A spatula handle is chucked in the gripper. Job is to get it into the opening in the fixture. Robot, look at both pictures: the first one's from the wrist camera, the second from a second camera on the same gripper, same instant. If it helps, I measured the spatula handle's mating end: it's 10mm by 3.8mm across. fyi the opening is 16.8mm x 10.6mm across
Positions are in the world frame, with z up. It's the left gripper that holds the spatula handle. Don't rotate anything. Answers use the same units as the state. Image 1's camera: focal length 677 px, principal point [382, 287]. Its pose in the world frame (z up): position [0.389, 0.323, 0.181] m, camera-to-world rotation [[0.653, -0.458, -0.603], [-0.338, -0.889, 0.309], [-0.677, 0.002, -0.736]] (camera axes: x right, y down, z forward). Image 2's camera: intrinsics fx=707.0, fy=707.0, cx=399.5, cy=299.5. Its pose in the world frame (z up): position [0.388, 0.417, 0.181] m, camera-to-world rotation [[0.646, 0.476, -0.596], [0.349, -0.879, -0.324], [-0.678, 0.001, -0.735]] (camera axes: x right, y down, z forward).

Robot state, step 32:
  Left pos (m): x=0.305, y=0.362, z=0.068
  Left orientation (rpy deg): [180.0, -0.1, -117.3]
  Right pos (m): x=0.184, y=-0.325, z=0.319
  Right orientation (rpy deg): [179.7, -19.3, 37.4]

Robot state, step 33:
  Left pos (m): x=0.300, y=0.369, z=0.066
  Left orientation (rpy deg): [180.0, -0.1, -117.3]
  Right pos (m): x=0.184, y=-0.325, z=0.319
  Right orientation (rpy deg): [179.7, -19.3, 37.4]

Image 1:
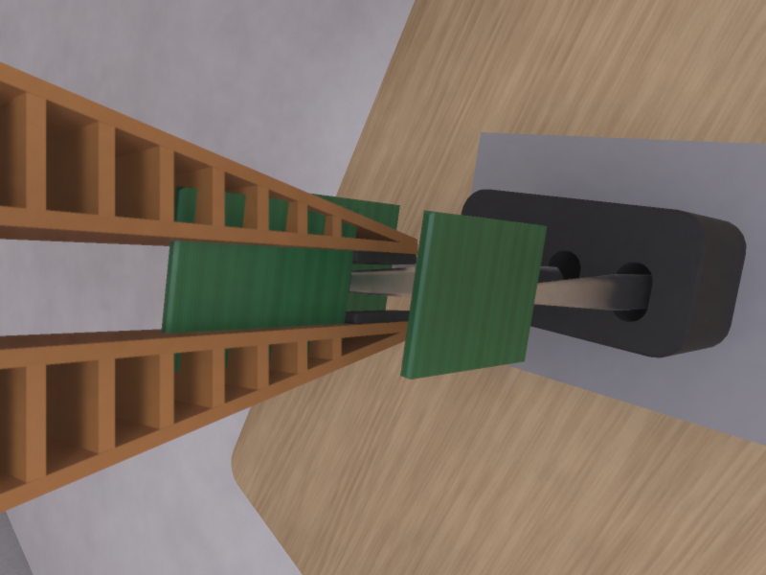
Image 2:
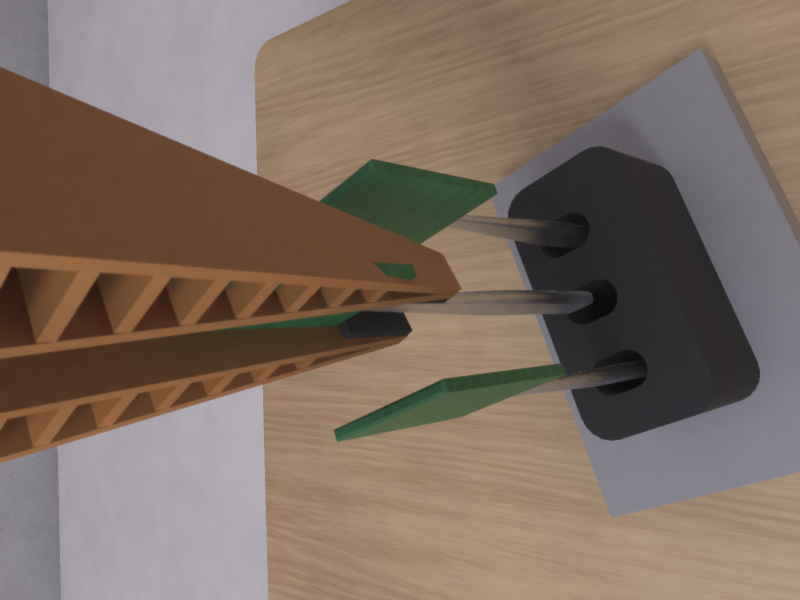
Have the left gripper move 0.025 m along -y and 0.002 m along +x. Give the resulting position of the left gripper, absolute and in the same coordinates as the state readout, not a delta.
x=0.302, y=0.344, z=0.066

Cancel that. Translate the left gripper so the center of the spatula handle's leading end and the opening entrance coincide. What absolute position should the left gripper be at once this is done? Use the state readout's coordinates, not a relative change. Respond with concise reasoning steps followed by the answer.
Now at x=0.300, y=0.369, z=0.066
Move by x=0.002, y=0.001, z=0.000
x: 0.300 + 0.002 = 0.302
y: 0.369 + 0.001 = 0.370
z: 0.066 + 0.000 = 0.066
So: x=0.302, y=0.370, z=0.066
